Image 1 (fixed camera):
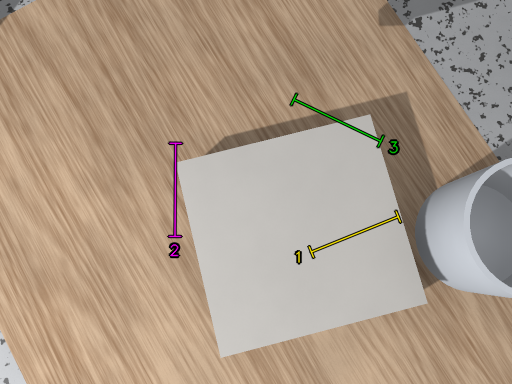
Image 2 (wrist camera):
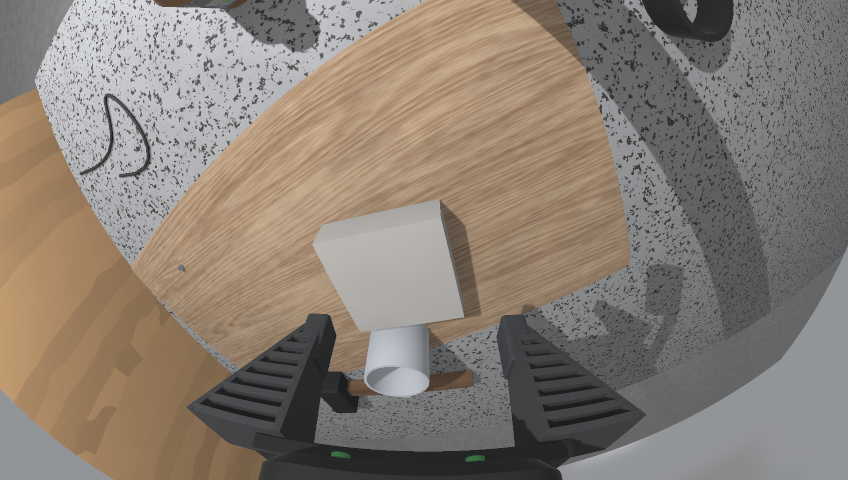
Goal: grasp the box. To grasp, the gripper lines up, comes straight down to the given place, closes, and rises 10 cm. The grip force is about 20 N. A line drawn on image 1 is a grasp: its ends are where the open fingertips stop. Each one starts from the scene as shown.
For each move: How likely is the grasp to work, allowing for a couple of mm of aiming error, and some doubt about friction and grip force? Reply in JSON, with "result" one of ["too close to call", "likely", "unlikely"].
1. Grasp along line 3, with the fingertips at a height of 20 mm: {"result": "unlikely"}
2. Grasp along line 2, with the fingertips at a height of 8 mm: {"result": "unlikely"}
